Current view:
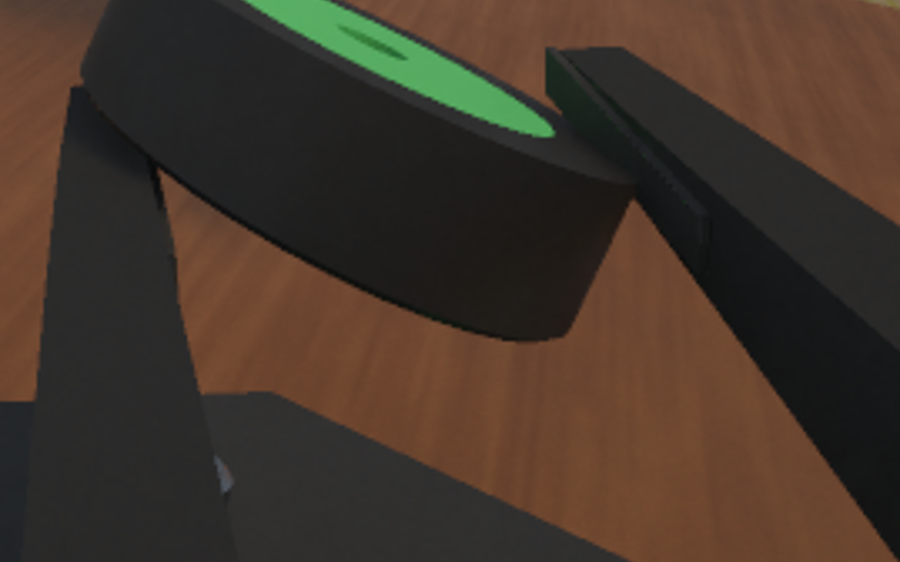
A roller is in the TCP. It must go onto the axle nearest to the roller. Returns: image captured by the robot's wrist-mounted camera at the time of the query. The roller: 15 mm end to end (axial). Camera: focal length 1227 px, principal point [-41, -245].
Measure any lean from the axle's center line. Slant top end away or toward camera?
toward
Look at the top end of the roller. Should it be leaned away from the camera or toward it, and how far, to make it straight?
Toward the camera, 11 degrees
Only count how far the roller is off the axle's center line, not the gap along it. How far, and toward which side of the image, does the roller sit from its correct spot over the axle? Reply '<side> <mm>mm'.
right 5mm
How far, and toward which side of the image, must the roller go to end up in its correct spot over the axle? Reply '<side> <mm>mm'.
left 5mm
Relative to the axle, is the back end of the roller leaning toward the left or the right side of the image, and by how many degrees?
Toward the right side, 13 degrees
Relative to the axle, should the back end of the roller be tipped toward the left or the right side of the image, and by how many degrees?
Toward the left side, 13 degrees
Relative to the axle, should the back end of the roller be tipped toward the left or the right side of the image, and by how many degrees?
Toward the left side, 13 degrees
